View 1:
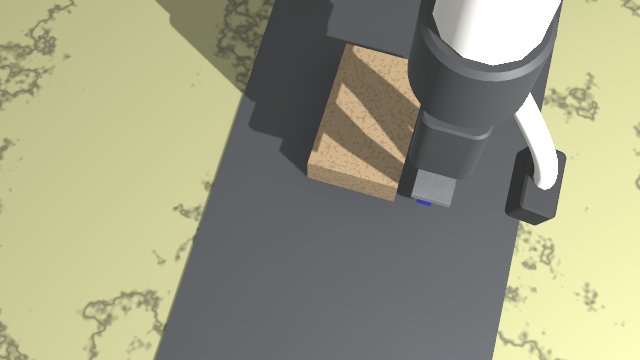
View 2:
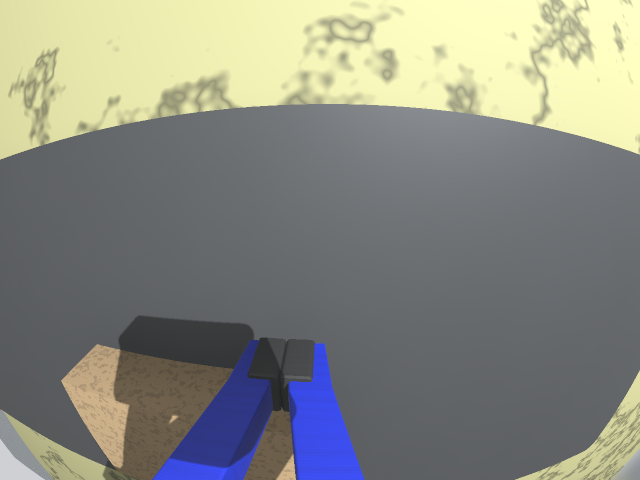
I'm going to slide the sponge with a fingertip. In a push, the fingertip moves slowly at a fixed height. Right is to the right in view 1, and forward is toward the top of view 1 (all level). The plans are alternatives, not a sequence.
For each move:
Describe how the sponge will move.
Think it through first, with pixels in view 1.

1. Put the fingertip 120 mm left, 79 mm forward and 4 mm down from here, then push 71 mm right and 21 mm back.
Center of mass: (369, 121)
Path: (266, 95) to (359, 120)
The line of the push goes through the center of mass.
That leaves almost no lever to turn it.
Answer: It slides along with almost no turn.

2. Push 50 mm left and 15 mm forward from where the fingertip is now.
Center of mass: (369, 121)
Path: (427, 190) to (357, 171)
Looking along the push, its line passes 42 mm left of the center of mass.
Pushing on the left turns it clockwise.
Answer: It slides, and turns clockwise by about 25° (seen from above).
